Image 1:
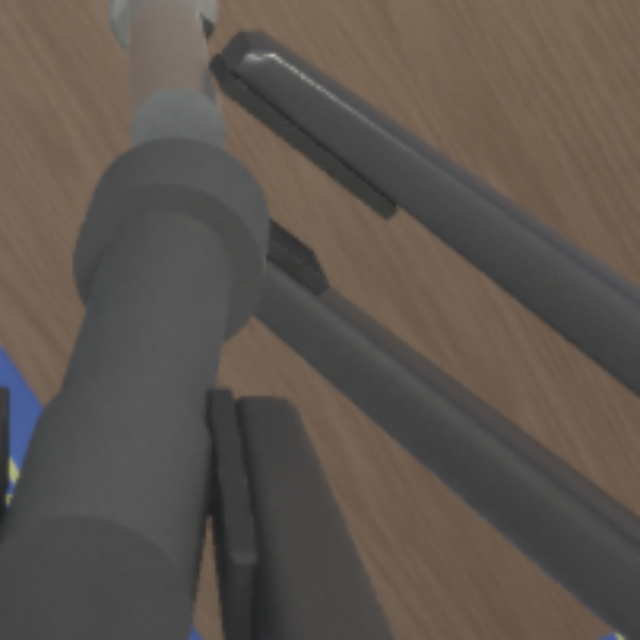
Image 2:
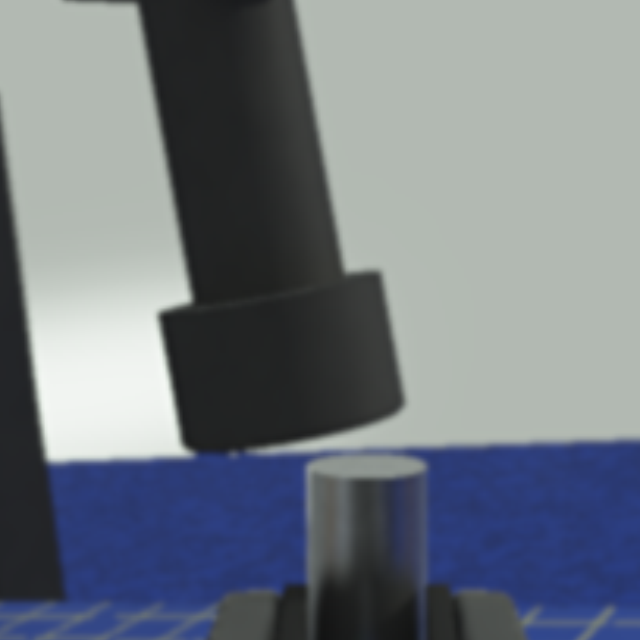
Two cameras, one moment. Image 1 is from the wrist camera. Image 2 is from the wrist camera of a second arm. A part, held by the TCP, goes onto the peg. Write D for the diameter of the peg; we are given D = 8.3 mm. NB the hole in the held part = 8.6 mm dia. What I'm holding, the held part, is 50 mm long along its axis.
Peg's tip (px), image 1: (178, 133)
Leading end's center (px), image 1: (179, 219)
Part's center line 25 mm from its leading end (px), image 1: (142, 374)
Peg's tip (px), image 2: (367, 465)
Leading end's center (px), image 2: (294, 427)
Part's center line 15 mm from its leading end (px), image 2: (254, 209)
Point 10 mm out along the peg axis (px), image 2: (367, 323)
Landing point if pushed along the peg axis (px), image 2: (294, 478)
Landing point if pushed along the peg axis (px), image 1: (178, 205)
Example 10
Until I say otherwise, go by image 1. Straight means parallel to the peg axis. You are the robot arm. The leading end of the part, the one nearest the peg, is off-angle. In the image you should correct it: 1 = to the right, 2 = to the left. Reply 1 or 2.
2
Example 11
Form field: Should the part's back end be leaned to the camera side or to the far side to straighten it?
The back end should be leaned 6° to the camera side.
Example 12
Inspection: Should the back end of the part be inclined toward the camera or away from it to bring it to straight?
The back end should be inclined 6° toward the camera.
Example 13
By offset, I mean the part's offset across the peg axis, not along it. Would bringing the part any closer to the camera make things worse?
No
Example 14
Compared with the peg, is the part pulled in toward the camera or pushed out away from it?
Pushed out
